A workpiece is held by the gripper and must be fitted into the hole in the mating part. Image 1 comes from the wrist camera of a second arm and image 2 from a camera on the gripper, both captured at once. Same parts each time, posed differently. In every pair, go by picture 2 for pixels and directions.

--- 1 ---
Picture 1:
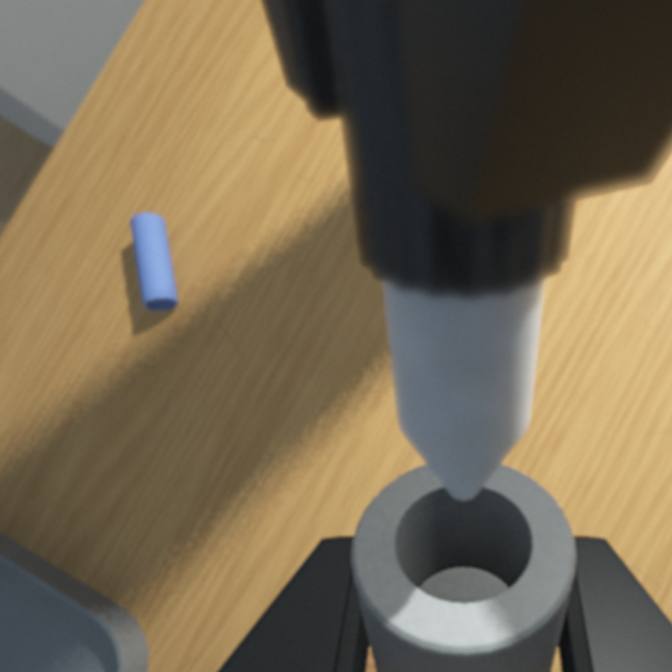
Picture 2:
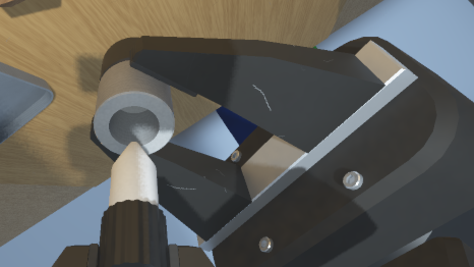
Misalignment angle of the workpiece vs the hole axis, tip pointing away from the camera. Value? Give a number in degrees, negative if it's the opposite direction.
0.0
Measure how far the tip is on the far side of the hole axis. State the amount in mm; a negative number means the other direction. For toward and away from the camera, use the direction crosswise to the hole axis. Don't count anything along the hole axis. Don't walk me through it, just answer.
0.0
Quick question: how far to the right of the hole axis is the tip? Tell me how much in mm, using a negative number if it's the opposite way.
0.0
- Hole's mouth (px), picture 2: [134, 127]
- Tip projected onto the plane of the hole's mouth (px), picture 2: [134, 127]

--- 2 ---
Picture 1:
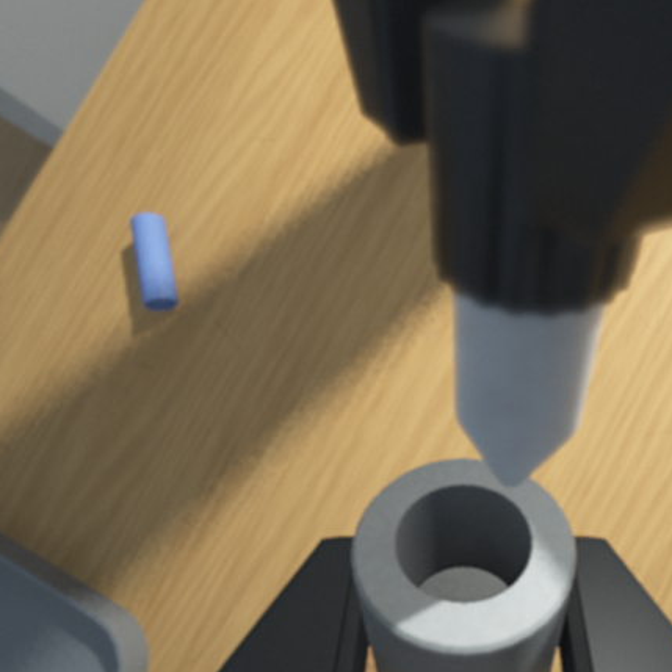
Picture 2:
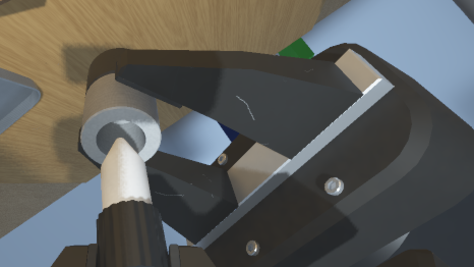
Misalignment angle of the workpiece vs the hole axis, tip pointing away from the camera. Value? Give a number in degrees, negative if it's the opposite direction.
-1.7
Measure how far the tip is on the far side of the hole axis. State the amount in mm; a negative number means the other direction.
-5.0
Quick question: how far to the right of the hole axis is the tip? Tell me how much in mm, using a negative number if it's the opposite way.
-0.2
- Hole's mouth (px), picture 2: [121, 140]
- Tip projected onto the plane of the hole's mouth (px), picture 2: [120, 125]

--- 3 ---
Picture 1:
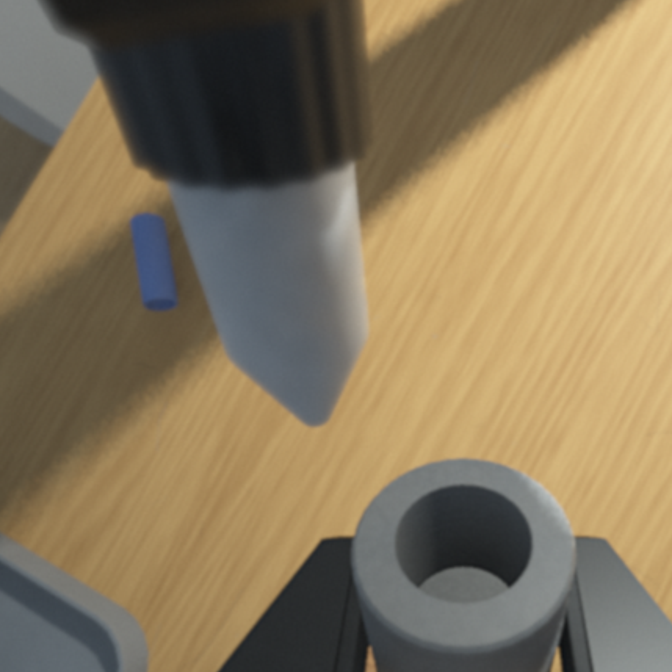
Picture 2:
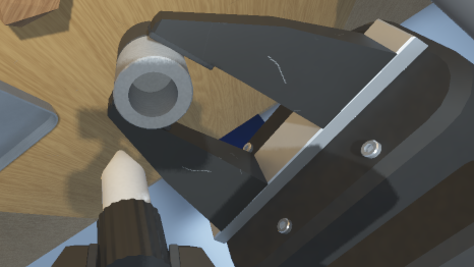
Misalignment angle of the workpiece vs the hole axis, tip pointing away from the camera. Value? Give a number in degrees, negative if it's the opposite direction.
-0.3
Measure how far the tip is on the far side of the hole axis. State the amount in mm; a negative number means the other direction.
9.6
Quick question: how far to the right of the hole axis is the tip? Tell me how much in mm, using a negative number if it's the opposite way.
-8.7
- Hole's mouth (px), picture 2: [153, 95]
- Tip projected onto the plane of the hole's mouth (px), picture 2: [122, 126]

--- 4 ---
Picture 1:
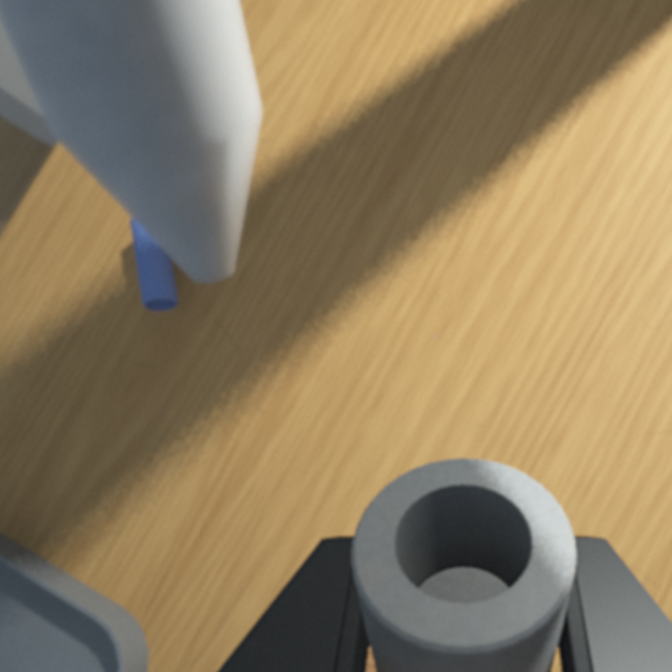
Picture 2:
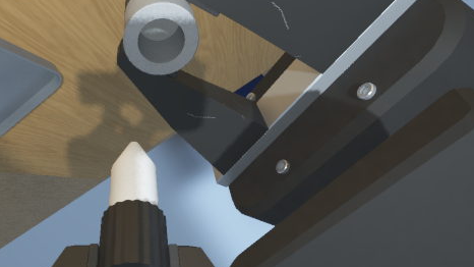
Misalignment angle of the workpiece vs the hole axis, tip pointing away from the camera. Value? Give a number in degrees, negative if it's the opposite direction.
0.0
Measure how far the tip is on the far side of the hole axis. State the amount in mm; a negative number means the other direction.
13.6
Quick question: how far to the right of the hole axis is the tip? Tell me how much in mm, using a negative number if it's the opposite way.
-8.7
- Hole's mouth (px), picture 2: [161, 41]
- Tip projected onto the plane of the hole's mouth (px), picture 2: [134, 85]

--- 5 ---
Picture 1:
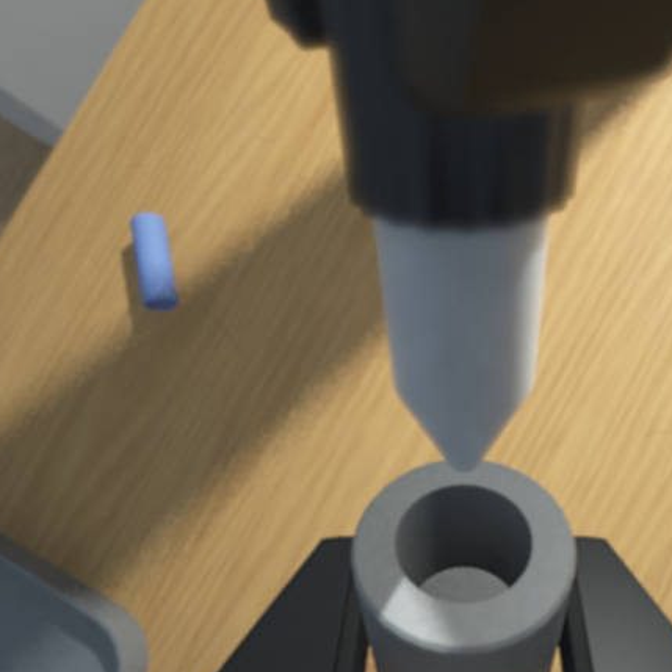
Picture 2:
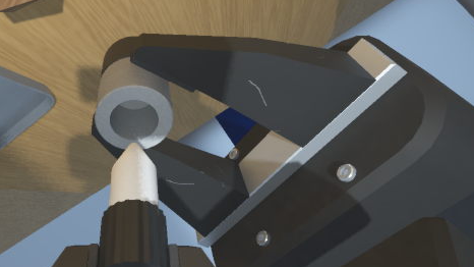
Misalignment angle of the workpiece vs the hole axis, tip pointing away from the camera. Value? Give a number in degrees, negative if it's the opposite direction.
-0.4
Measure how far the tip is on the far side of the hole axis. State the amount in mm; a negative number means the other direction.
0.0
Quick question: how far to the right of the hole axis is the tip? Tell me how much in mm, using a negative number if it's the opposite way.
0.1
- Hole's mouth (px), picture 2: [134, 120]
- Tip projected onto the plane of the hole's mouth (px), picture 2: [134, 120]
